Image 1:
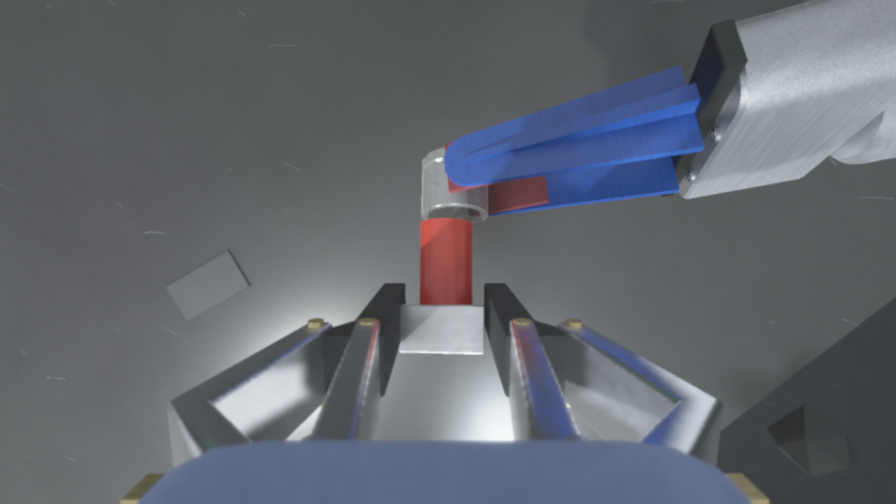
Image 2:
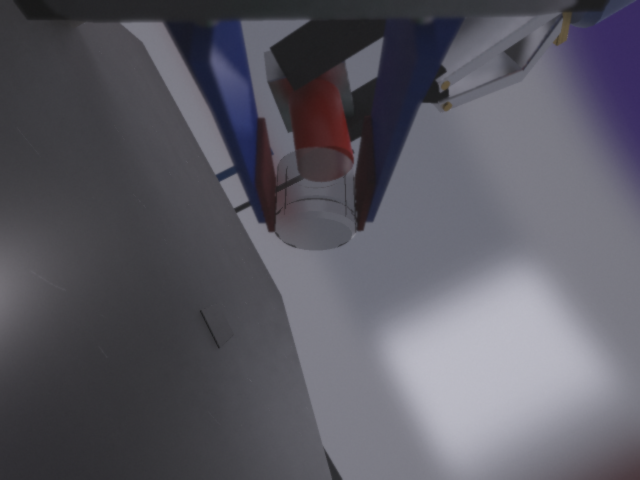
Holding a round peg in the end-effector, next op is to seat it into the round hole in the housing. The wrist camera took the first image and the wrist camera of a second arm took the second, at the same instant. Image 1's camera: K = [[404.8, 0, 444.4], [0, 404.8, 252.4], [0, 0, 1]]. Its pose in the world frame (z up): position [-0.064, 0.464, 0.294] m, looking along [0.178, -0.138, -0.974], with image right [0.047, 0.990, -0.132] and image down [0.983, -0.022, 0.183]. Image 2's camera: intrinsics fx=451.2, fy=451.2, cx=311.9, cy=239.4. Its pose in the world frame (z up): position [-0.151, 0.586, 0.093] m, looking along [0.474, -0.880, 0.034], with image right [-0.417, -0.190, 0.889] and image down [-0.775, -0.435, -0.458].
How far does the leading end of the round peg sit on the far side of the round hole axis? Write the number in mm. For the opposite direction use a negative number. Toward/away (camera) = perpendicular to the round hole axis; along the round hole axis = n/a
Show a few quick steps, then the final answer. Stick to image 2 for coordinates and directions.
Image 2: tip at (325, 165), round hole at (315, 170)
Image 1: tip at (446, 223), round hole at (454, 217)
Let g be the gap along the axis, d the offset away from image 2's camera, and s the offset to the right in image 2
s ≈ 4.0 mm
In image 2 it looks 2.1 mm out along the axis: 0.83 g - 0.56 d + 0.01 s = 2.1
In image 1 it looks -3.5 mm across the axis (right is positive): -0.96 d - 0.28 s = -3.5
Solving: g = 4.2 mm, d = 2.5 mm
Answer: 2.5
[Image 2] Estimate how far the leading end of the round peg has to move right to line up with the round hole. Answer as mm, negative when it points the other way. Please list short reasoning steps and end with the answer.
Tip at (325, 165), round hole at (315, 170)
Gap along the axis ≈ 4.1 mm
Pushed straight in, it lands at (326, 173)
Its miss has a component of 10.4 px right
Scale that way ≈ 2.57 px/mm
Offset = 10.4 / 2.57 = 4.0 mm
Answer: -4.0
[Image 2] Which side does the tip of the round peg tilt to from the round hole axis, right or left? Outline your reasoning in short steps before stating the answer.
Tip at (325, 165)
30 mm back along its center line: (315, 109)
If it were straight, that would be at (325, 106)
The difference has a component of 9.5 px left
At about 2.35 px/mm, that's 9.5 / 2.35 = 4.0 mm
Its tail end leans asin(4.0 / 30) = 8° that way, so its tip points right
Answer: right
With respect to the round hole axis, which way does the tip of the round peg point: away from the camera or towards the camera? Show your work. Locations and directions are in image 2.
Tip at (325, 165)
30 mm back along its center line: (315, 109)
If it were straight, that would be at (325, 106)
The difference has a component of 2.4 px away from the camera
At about 1.63 px/mm, that's 2.4 / 1.63 = 1.5 mm
Its tail end leans asin(1.5 / 30) = 3° that way, so its tip points towards the camera
Answer: towards
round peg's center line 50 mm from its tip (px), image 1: (445, 339)
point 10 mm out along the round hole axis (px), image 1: (454, 238)
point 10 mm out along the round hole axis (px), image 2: (315, 149)
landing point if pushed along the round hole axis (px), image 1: (446, 214)
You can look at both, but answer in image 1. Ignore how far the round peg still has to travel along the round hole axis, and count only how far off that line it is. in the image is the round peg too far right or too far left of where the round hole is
too far left
